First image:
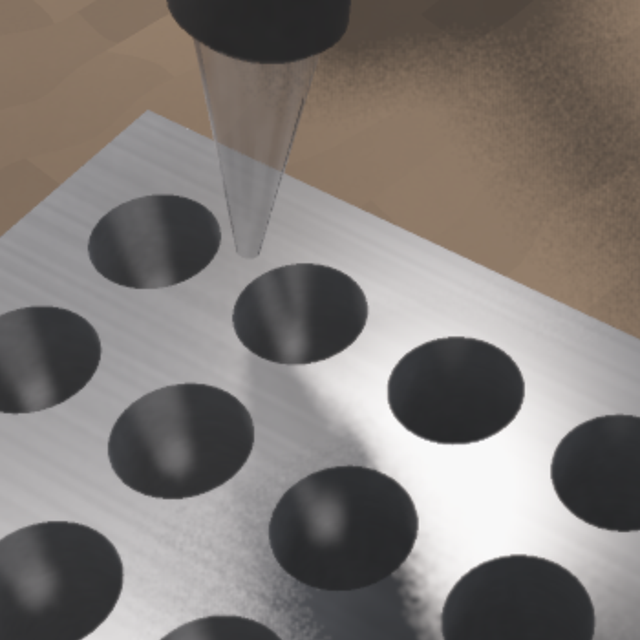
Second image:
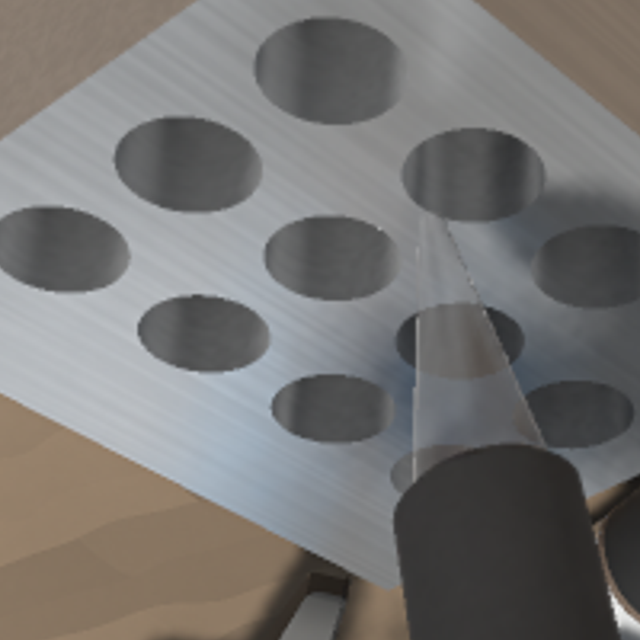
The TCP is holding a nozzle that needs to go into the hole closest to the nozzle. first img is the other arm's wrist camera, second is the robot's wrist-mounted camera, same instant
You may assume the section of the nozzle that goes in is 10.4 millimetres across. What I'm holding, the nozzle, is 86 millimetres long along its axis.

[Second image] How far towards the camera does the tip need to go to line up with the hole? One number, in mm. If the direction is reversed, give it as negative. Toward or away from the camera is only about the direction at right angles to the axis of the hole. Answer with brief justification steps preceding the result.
The second image: tip at x=431, y=220, hole at x=473, y=176
The first image: tip at x=248, y=250, hole at x=300, y=312
Let g be the gap along the axis, d the offset away from the second image's camera, and s the offset to the right in the second image
s ≈ -3.4 mm
In the second image it looks 3.6 mm out along the axis: 0.76 g + 0.65 d + 0.01 s = 3.6
In the first image it looks 6.2 mm out along the axis: 0.67 g - 0.74 d + 0.02 s = 6.2
Solving: g = 6.8 mm, d = -2.3 mm
=> -2.3
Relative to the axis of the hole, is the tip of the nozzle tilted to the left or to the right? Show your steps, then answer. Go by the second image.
Tip at x=431, y=220
30 mm back along its center line: x=500, y=563
If it were straight, that would be at x=414, y=572
The difference has a component of 84.9 px to the right
At about 14.77 px/mm, that's 84.9 / 14.77 = 5.7 mm
Its back end leans asin(5.7 / 30) = 11° that way, so its tip points to the left
=> Left
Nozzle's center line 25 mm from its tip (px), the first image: x=258, y=11
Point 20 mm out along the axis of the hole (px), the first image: x=268, y=149
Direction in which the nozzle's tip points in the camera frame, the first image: [-0.23, 0.59, 0.77]
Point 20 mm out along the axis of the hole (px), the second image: x=469, y=377
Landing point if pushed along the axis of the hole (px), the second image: x=434, y=157
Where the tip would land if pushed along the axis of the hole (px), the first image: x=259, y=301
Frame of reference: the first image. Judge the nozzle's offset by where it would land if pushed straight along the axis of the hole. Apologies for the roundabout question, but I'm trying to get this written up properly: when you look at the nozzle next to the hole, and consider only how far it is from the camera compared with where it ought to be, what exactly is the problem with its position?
It's too far from the camera
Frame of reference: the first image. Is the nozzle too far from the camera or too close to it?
Too far from the camera, by 2.3 mm.
